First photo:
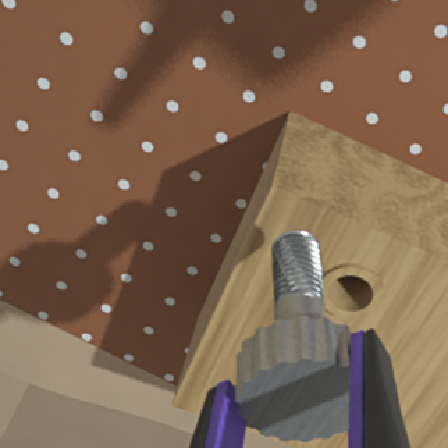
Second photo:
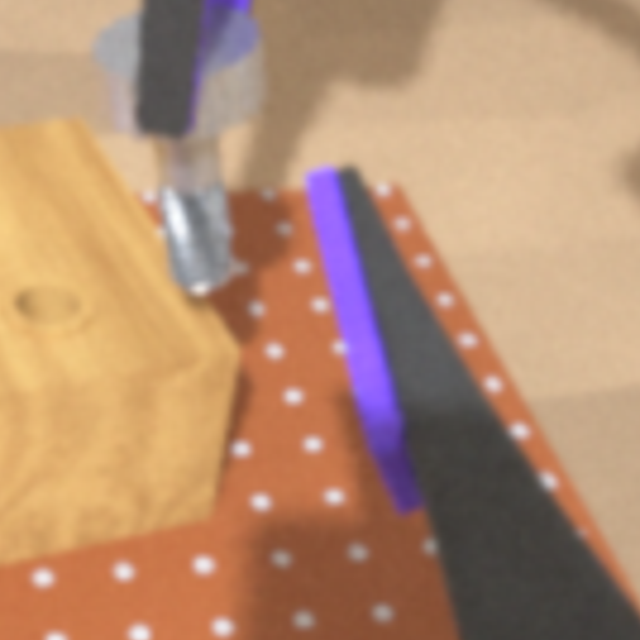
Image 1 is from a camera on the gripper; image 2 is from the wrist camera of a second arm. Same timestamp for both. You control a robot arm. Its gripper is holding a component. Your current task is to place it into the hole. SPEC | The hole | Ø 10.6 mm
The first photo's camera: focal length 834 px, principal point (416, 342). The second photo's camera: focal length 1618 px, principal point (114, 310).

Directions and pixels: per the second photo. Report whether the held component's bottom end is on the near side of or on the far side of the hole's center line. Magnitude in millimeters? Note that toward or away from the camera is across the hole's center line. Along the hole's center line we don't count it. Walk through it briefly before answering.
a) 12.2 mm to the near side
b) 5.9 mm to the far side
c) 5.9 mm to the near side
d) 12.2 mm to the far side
The second photo: tip at (200, 272), hole at (47, 303)
The first photo: tip at (295, 247), hole at (350, 293)
Let g be the gap along the axis, d the offset away from the second photo's camera, and s the offset to the right in the second photo
s ≈ 23.5 mm
In the second photo it looks 6.6 mm out along the axis: 0.79 g + 0.61 d - 0.03 s = 6.6
In the first photo it looks -12.0 mm across the axis (right is positive): -0.72 d - 0.69 s = -12.0
Solving: g = 13.8 mm, d = -5.9 mm
=> c
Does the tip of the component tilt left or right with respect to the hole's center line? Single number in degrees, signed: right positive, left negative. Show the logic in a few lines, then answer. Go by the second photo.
Tip at (200, 272)
20 mm back along its center line: (188, 163)
If it were straight, that would be at (216, 163)
The difference has a component of 27.9 px left
At about 6.8 px/mm, that's 27.9 / 6.8 = 4.1 mm
Its rear end leans asin(4.1 / 20) = 12° that way, so its tip points right
=> 12
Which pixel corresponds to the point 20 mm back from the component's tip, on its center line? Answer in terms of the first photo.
(300, 318)
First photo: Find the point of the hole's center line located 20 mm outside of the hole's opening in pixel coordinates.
(346, 348)
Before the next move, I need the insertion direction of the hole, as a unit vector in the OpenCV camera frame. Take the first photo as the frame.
[-0.01, -0.64, 0.77]
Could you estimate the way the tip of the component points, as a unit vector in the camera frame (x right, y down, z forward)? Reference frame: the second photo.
[0.12, 0.80, 0.59]
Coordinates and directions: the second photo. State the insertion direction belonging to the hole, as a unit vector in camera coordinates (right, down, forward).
[-0.09, 0.79, 0.61]
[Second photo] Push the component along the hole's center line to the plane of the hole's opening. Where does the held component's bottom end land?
(190, 342)
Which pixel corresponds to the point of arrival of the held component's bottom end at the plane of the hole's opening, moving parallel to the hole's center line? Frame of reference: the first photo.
(301, 212)
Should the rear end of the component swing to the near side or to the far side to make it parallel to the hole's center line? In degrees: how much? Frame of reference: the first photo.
8° to the near side
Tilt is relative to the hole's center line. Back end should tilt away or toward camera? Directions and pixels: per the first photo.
toward
